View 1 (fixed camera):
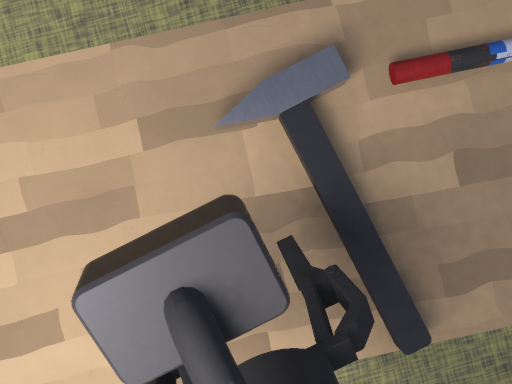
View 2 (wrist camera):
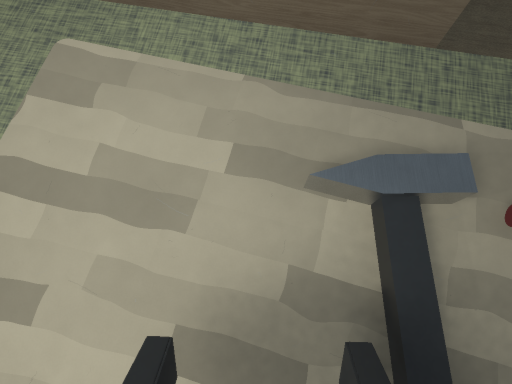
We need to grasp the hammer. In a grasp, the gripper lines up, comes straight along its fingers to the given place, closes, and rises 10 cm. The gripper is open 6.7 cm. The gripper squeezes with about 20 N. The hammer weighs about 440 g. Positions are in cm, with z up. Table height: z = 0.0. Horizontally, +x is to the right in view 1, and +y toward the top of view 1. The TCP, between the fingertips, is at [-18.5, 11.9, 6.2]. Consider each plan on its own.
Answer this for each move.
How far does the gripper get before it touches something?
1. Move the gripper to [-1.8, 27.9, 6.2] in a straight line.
All the way
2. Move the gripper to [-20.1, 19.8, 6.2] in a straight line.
All the way
